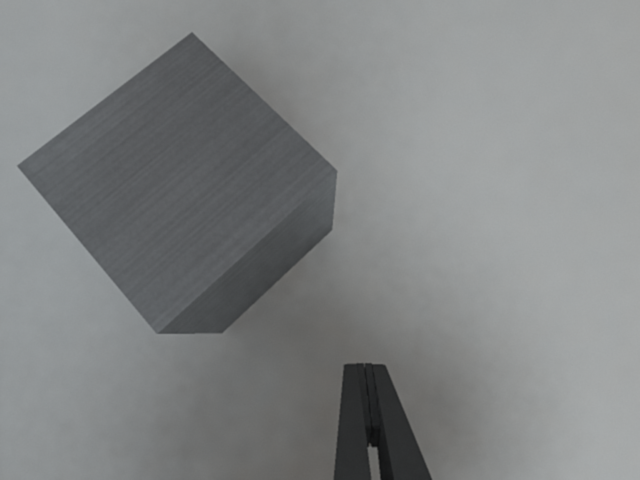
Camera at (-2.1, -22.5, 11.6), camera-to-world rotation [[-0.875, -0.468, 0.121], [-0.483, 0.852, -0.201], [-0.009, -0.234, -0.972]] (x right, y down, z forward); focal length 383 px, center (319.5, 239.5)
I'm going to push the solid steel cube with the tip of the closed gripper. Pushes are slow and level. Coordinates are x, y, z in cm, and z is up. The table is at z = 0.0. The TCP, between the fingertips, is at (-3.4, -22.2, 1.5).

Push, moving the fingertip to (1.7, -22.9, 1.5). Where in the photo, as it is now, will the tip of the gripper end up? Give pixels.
(206, 250)

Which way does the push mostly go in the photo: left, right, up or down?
left

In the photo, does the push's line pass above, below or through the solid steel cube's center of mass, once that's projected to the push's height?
Below it

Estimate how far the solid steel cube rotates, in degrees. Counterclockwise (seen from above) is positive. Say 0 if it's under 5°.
-24
